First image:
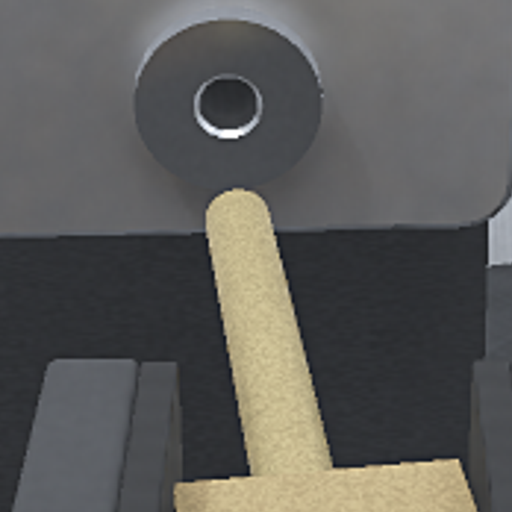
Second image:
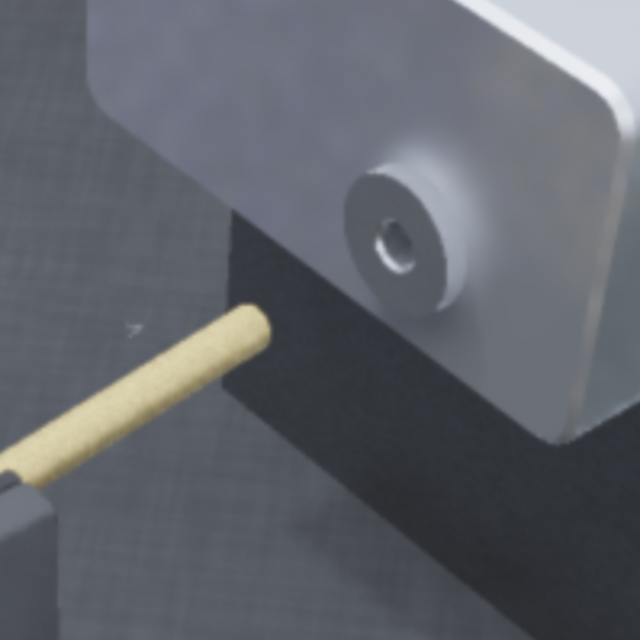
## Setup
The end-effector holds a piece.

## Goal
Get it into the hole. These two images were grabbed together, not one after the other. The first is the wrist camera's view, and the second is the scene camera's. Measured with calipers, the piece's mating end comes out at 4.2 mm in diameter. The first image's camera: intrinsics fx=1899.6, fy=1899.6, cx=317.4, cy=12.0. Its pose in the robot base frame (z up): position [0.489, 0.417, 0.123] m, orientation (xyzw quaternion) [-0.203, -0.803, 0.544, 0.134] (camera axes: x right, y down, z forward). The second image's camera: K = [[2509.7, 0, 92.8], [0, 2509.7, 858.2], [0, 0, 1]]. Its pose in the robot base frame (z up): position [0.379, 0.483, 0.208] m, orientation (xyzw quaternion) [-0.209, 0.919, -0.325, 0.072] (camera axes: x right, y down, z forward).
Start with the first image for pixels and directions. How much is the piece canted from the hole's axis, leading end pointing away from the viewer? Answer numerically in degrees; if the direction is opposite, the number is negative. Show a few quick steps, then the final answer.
If it were straight, the piece would be seen about 28° from end-on
It's seen about 27° from end-on
Its rear end leans 28 - 27 = 1° toward the viewer, so its leading end points away from the viewer
So: +1

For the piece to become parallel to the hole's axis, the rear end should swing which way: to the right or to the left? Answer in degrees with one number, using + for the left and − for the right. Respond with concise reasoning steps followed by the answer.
Leading end at (236, 216)
30 mm back along its center line: (293, 479)
If it were straight, that would be at (234, 493)
The difference has a component of 59.0 px to the right
At about 19.56 px/mm, that's 59.0 / 19.56 = 3.0 mm
Its rear end leans asin(3.0 / 30) = 6° that way, so its leading end points to the left
So: +6
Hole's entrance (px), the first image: (228, 106)
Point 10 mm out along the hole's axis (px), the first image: (227, 166)
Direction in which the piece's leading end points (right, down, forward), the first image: [-0.14, -0.35, 0.93]
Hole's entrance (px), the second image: (394, 246)
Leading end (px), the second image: (255, 325)
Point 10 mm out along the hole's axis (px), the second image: (312, 288)
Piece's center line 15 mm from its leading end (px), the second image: (136, 399)
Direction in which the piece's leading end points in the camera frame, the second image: [0.72, -0.53, 0.46]
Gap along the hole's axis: 17.4 mm
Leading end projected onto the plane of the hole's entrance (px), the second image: (399, 249)
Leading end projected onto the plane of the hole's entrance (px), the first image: (237, 106)

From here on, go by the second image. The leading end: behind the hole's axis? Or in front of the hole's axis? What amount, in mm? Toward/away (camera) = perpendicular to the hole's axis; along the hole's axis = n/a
In front, 0.5 mm

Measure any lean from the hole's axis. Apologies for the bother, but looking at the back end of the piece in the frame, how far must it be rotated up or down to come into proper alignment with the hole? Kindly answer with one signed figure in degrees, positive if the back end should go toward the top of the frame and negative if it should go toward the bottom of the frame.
+3°

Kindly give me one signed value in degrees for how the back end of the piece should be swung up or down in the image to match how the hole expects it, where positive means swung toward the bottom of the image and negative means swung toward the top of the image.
-3°
